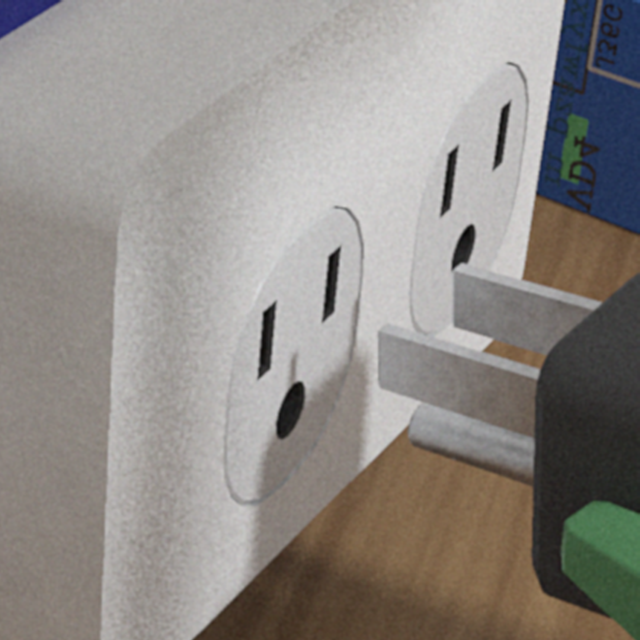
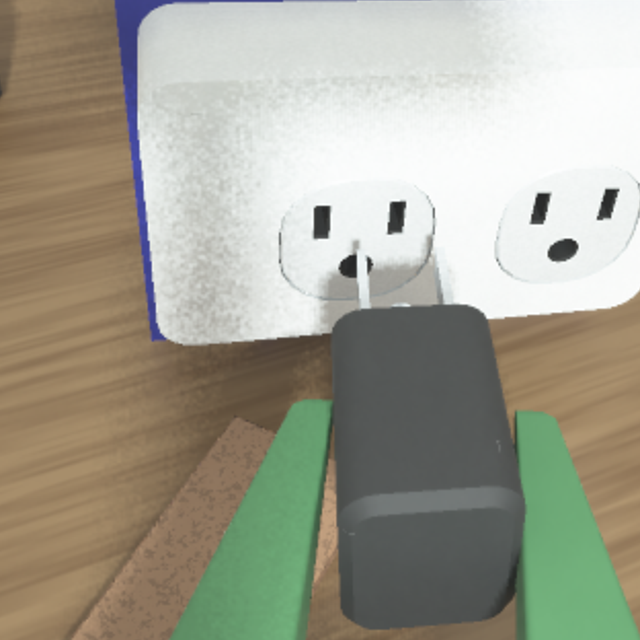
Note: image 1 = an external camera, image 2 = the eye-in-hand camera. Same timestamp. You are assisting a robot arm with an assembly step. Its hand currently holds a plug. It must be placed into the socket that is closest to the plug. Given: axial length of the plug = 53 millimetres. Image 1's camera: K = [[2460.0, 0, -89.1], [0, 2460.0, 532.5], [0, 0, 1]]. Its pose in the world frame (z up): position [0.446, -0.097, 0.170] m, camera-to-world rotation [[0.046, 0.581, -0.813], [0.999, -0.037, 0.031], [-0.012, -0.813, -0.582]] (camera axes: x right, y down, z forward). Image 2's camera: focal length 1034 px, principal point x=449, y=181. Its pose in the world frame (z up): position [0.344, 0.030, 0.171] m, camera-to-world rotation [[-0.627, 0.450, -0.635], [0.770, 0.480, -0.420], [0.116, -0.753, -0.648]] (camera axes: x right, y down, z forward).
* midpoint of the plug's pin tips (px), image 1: x=418, y=370
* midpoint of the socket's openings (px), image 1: x=295, y=358
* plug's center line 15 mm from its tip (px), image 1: x=558, y=414
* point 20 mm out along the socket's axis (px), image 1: x=488, y=423
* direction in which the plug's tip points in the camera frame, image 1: [-0.74, -0.31, 0.60]
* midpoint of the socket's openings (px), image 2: x=357, y=242
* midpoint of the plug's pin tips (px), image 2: x=399, y=285
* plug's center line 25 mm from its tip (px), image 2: x=412, y=399
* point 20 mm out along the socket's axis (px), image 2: x=376, y=330
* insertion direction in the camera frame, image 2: [-0.21, -0.66, 0.72]
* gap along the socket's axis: 1.02 cm
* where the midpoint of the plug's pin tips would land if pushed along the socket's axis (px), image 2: x=389, y=242
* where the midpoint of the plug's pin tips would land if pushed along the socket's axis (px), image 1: x=322, y=339
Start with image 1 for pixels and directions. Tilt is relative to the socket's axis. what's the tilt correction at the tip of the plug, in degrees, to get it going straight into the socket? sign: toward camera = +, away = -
+8°
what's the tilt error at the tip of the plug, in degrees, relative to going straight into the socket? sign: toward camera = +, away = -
-8°
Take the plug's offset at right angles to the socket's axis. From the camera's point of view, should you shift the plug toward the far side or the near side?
The near side
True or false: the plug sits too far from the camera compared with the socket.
True
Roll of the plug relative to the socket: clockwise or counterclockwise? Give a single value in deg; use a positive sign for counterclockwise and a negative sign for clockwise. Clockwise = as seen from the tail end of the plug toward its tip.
4
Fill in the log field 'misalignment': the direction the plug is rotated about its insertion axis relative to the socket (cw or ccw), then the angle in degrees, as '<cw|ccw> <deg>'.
ccw 4
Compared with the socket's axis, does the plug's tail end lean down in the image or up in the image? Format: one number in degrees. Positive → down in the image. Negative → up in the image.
-1
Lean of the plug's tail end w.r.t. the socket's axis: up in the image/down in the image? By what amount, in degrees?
1° up
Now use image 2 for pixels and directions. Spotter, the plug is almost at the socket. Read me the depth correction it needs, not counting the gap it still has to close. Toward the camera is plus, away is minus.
+1.8 mm
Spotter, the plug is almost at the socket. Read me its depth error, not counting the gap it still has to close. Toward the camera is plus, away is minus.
-1.8 mm
